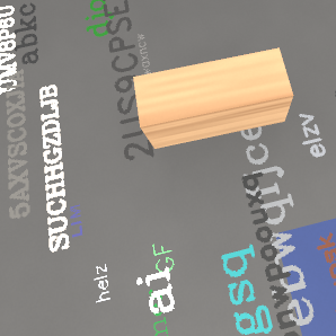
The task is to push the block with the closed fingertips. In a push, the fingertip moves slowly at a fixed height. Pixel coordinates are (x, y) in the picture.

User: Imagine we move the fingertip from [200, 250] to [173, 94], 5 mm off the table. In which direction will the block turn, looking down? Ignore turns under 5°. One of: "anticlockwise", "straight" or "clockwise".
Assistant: clockwise
